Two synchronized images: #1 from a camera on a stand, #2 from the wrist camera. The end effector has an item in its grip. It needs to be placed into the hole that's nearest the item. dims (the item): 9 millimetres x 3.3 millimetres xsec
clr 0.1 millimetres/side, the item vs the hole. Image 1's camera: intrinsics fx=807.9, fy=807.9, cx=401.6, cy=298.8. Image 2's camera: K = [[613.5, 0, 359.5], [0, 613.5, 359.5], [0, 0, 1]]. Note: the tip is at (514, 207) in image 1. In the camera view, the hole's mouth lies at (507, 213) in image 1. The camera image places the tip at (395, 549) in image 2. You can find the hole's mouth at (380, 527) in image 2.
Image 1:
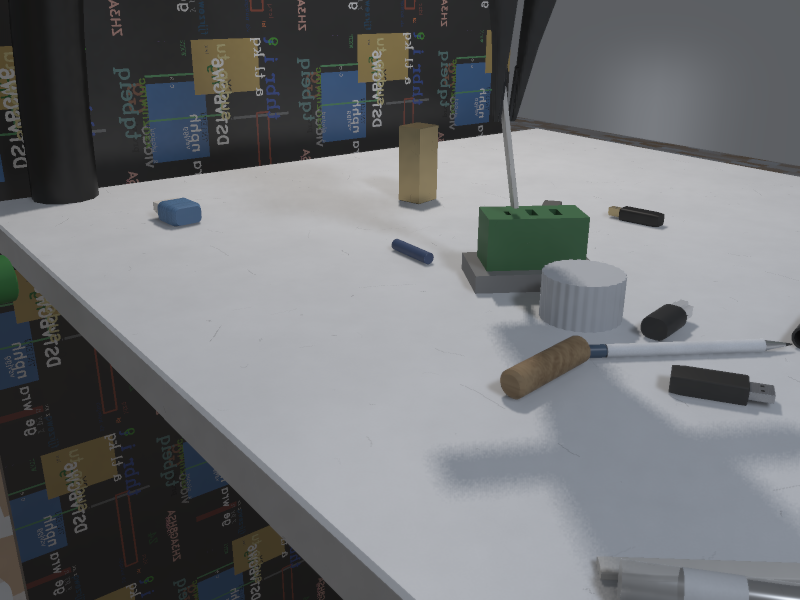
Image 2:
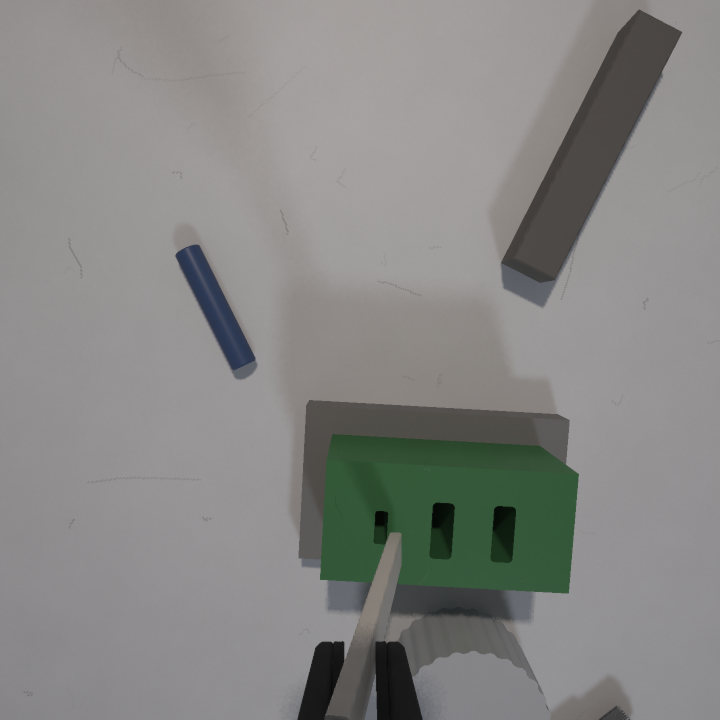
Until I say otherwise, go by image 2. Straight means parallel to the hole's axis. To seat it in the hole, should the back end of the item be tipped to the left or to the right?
right
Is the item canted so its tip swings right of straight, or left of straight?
Right
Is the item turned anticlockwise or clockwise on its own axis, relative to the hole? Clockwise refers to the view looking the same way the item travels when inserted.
Anticlockwise
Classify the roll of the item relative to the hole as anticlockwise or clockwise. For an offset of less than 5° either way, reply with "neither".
neither
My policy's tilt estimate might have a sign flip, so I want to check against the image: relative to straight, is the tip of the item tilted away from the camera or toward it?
The tip is tilted away from the camera.
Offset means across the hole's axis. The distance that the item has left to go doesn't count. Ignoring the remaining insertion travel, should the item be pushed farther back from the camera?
No.
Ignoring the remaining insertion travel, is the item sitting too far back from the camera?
Yes.
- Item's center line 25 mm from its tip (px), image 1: (510, 170)
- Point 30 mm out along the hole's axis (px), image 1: (509, 169)
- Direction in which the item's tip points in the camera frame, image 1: [0.15, 0.94, 0.31]
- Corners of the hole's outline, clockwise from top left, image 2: (375, 510), (388, 511), (386, 544), (373, 543)
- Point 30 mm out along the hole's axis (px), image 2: (385, 574)
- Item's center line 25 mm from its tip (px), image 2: (385, 583)
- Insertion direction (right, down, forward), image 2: [0.00, -0.07, 1.00]
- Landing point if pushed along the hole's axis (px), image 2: (394, 542)
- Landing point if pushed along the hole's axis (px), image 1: (514, 214)
